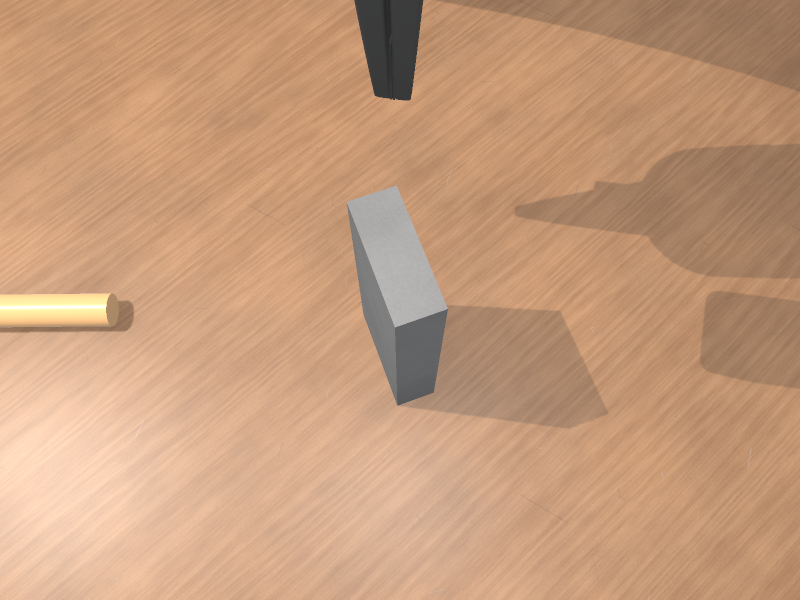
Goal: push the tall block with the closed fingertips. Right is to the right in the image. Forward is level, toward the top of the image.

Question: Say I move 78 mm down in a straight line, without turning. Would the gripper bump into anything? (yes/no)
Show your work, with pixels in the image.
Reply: Path of the gripper's tip: (393, 95) to (395, 189)
Height above the table: 107 mm to 29 mm
Nothing is in the way.
Answer: no
